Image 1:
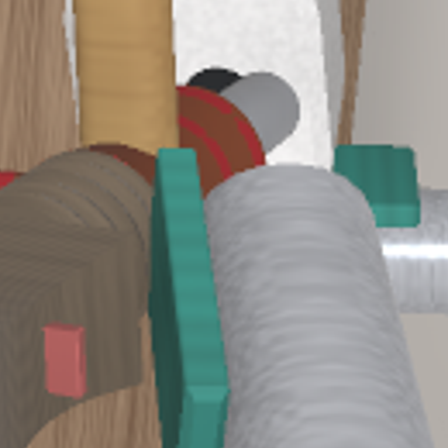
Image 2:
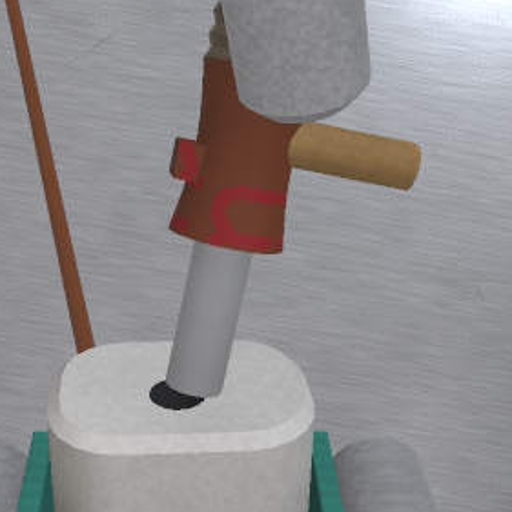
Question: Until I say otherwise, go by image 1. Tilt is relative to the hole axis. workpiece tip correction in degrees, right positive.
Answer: -16
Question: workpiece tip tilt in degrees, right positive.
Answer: 16
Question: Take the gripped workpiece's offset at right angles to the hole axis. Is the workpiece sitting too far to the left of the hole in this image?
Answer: No
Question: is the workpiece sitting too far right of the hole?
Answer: yes
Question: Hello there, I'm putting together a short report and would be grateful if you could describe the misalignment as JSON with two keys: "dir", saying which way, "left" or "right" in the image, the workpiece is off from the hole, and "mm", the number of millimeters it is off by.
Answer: {"dir": "right", "mm": 3.5}
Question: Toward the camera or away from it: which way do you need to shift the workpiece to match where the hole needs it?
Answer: Away
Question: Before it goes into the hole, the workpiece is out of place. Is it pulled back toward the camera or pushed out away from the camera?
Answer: Pulled back
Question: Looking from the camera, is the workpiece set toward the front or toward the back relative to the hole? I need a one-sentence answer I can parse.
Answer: It is set toward the front.
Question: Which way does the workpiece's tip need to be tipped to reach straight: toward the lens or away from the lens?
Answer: Toward the lens, by 8°.
